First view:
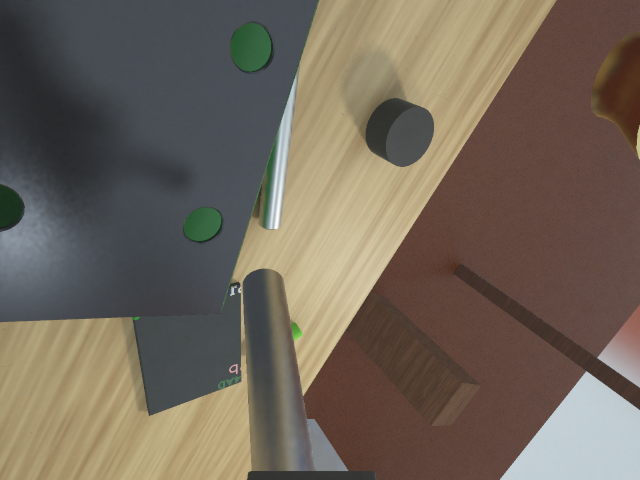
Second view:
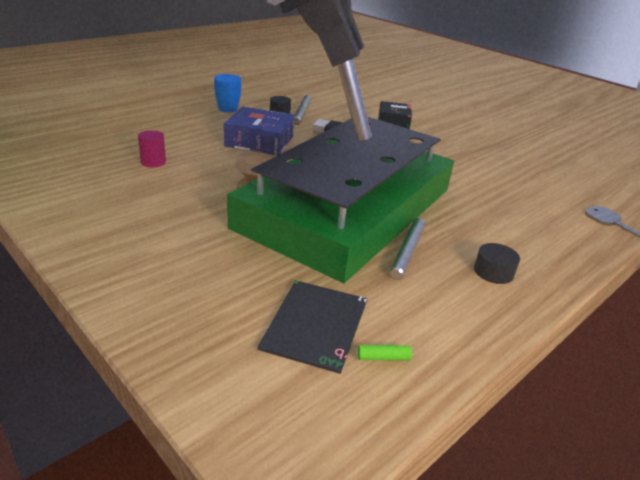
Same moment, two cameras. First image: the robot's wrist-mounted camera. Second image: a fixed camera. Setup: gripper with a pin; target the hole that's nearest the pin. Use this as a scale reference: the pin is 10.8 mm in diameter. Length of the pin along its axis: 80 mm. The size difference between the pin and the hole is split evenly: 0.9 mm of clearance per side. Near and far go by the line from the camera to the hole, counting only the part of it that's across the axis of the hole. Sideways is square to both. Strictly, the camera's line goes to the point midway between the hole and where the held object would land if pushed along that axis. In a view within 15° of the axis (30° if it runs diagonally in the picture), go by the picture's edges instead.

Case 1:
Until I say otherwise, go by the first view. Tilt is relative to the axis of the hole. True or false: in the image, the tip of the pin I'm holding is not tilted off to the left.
True
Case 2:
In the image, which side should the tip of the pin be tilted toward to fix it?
Left
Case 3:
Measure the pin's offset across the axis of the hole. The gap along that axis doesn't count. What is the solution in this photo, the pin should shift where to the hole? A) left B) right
A
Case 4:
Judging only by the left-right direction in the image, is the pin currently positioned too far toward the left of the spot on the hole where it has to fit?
No
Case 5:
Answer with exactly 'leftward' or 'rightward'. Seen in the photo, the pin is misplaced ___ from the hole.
rightward
